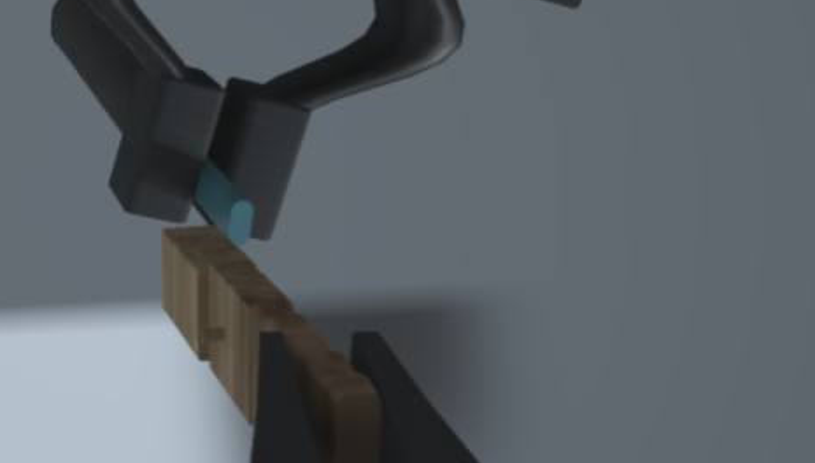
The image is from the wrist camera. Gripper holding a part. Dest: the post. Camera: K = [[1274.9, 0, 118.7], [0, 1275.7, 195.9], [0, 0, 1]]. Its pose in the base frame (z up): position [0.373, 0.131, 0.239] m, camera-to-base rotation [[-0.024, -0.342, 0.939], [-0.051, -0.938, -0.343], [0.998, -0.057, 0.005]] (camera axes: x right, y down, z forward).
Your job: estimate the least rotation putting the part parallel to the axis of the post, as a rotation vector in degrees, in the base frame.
[1, 1, 6]
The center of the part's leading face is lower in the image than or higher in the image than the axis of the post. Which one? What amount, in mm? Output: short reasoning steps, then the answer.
Leading end at [189, 266], post at [240, 223]
Gap along the axis ≈ 4.5 mm
Pushed straight on, it lands at [181, 255]
Its miss has a component of 27.2 px down in the image
Scale that way ≈ 6.37 px/mm
Offset = 27.2 / 6.37 = 4.3 mm
So: 4.3 mm lower
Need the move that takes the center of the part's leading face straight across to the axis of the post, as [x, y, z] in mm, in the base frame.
[1.6, 3.8, 8.9]
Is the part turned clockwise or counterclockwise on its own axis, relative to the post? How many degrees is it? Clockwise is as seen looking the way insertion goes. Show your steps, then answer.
Across its leading end, its midline runs from [161, 268] to [217, 264]
Matched to the post, that would run from [161, 266] to [217, 267]
So it's rolled about 6° counterclockwise
So: 6° counterclockwise
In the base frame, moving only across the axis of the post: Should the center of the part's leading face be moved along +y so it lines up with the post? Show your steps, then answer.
Move right ≈ 8.9 mm, along [0.18, -0.05, 0.98]
Move down in the image ≈ -4.3 mm, along [-0.01, -1.00, -0.05]
y: 8.9 × -0.05 + -4.3 × -1.0 = 3.9 mm
So: yes
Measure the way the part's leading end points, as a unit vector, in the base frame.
[0.98, -0.11, -0.16]
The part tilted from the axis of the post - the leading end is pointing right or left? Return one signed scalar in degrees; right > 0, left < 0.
+1
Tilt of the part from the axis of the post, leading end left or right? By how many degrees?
1° right
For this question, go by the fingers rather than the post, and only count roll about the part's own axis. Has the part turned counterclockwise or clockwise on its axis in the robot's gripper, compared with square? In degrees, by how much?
1° counterclockwise
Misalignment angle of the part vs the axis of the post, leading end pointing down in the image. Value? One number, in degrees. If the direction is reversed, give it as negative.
+6
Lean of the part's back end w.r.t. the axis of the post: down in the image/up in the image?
up
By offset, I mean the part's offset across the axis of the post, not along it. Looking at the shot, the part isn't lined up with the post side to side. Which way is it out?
Left
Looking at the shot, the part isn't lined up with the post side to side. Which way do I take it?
Right
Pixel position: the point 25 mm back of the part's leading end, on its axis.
[235, 322]
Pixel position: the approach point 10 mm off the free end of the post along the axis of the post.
[261, 248]
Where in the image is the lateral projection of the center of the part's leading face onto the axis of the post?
[249, 234]
